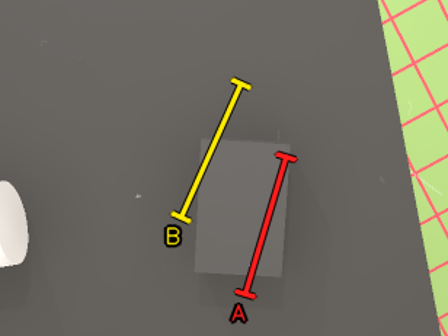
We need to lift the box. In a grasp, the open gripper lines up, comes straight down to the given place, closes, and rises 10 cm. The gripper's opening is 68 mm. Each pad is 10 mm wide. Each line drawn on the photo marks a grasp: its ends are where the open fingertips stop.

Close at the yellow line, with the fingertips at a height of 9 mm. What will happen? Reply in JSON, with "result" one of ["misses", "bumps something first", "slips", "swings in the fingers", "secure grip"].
{"result": "slips"}
